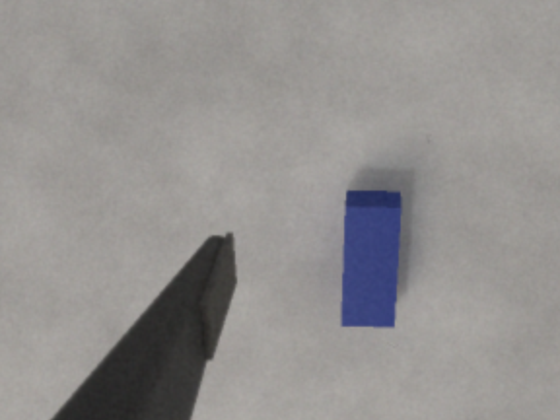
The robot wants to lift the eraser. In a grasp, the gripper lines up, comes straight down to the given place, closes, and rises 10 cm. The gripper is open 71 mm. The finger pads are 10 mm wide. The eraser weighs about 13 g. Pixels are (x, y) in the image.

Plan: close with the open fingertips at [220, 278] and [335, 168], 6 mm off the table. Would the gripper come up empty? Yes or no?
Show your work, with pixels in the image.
Way in: clear.
Between the pads: nothing. They close 8 mm to the side of it.
Answer: Yes
